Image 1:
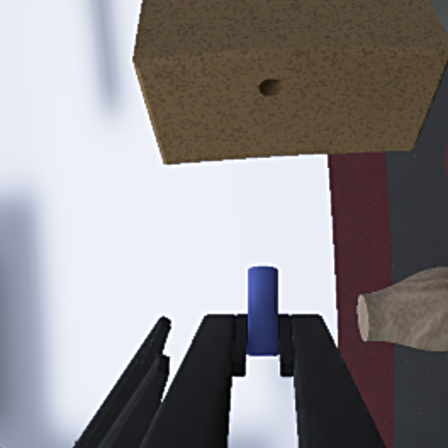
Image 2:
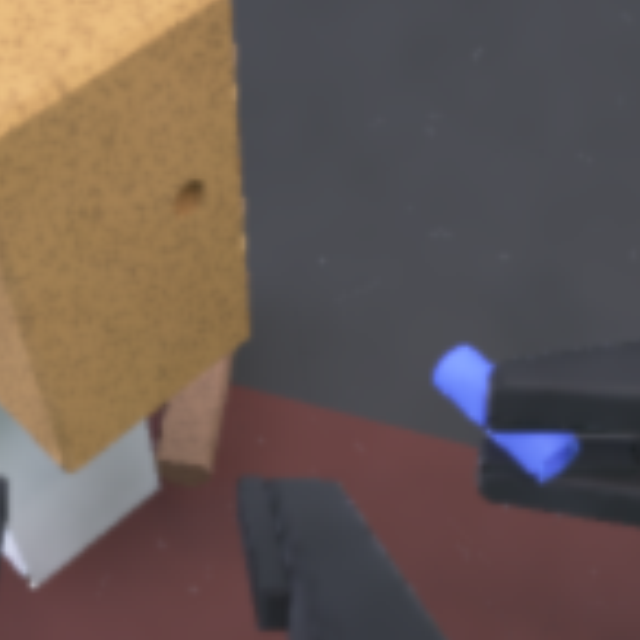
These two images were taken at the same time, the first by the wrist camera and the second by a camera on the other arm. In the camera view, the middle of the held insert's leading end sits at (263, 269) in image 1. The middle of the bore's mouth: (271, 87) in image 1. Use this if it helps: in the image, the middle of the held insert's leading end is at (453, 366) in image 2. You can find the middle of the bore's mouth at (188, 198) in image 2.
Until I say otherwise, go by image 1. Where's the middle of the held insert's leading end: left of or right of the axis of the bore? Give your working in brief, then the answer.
Tip at (263, 269), bore at (271, 87)
Gap along the axis ≈ 51.4 mm
Pushed straight in, it lands at (247, 88)
Its miss has a component of 23.3 px left
Scale that way ≈ 3.79 px/mm
Offset = 23.3 / 3.79 = 6.1 mm
Final answer: Left
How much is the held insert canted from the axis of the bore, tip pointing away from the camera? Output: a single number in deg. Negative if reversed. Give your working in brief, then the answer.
If it were straight, the held insert would be seen about 68° from end-on
It's seen about 76° from end-on
Its tail end leans 76 - 68 = 8° away from the camera, so its tip points towards the camera
Final answer: -8
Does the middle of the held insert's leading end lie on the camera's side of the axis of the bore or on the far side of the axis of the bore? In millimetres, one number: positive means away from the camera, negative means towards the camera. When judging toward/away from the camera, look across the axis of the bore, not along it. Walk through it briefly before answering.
Image 1: tip at (263, 269), bore at (271, 87)
Image 2: tip at (453, 366), bore at (188, 198)
Let g be the gap along the axis, d the offset away from image 1's camera, and s the offset to the right in image 1
s ≈ -6.1 mm
In image 1 it looks 36.4 mm out along the axis: 0.72 g + 0.7 d + 0.02 s = 36.4
In image 2 it looks 39.9 mm out along the axis: 0.83 g - 0.25 d + 0.49 s = 39.9
Solving: g = 51.4 mm, d = -0.7 mm
Final answer: -0.7
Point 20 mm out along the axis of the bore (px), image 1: (278, 146)
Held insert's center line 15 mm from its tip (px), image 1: (263, 341)
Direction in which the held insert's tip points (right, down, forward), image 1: [0.00, -0.95, 0.31]
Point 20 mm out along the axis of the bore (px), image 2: (278, 266)
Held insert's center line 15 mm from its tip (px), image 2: (540, 444)
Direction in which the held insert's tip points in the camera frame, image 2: [-0.50, -0.58, 0.64]
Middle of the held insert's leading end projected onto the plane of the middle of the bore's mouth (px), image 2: (186, 170)
